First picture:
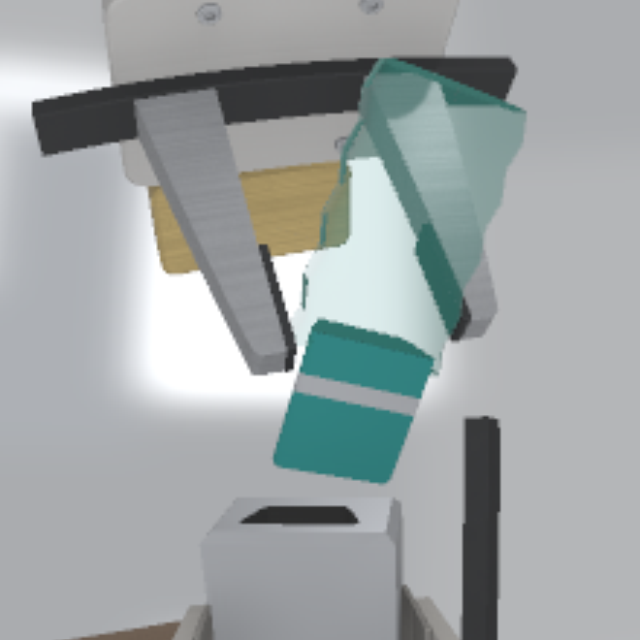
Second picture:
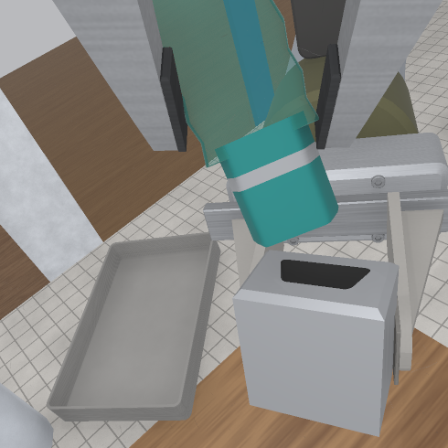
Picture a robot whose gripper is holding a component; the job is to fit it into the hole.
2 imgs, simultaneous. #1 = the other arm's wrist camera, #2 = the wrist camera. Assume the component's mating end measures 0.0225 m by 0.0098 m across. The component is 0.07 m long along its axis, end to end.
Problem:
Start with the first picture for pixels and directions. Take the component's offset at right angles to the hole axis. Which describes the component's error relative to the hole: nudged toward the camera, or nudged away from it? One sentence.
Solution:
It's nudged toward the camera.

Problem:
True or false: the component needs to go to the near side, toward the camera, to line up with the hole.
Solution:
False

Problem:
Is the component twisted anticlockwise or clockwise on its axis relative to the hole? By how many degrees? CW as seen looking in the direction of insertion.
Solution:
anticlockwise, 22 degrees

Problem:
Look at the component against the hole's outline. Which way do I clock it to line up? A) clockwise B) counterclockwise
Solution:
A

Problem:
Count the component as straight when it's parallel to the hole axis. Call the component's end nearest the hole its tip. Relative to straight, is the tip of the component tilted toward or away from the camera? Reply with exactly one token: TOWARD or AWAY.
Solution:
AWAY

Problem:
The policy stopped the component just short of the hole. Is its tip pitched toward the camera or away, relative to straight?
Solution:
Its tip is pitched away from the camera.

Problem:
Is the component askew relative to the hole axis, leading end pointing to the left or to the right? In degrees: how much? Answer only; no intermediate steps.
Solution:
left, 19 degrees

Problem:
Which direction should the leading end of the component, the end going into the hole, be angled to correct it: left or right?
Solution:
right
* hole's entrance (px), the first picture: (302, 515)
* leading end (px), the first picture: (327, 463)
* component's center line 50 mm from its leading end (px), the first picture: (415, 198)
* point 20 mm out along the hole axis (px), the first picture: (295, 412)
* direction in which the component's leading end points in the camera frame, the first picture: [-0.30, 0.87, 0.40]
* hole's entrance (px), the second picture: (319, 274)
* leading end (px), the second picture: (297, 231)
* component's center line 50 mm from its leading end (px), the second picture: (212, 17)
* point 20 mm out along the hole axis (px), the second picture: (316, 198)
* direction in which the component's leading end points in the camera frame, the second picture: [0.39, 0.89, 0.25]
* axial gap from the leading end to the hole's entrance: 11 mm
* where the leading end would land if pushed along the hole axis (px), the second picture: (299, 268)
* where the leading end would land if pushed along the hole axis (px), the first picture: (329, 517)
